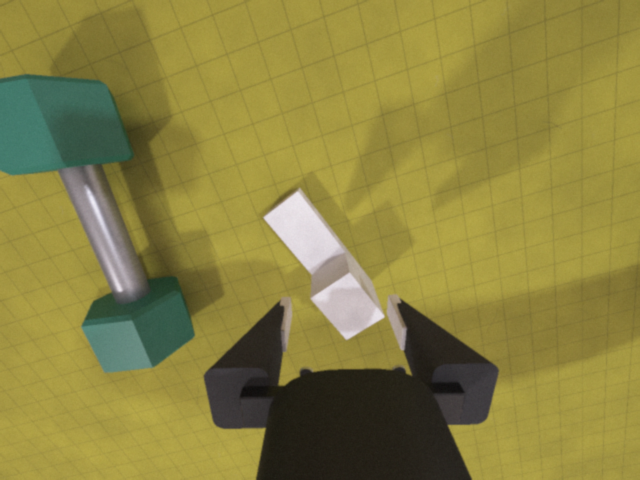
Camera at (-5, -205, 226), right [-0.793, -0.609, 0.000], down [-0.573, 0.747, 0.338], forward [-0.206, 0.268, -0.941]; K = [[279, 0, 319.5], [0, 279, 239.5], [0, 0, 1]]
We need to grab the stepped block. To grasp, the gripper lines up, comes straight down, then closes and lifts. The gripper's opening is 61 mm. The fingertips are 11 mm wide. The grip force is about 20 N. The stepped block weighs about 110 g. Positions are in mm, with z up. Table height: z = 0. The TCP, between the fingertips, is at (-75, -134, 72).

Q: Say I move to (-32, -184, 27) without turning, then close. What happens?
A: The fingers miss it, and close on air.

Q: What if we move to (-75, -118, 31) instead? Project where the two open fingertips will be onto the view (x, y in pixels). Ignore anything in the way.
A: (284, 291) and (362, 289)

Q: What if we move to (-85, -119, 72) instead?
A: (290, 330) and (383, 328)
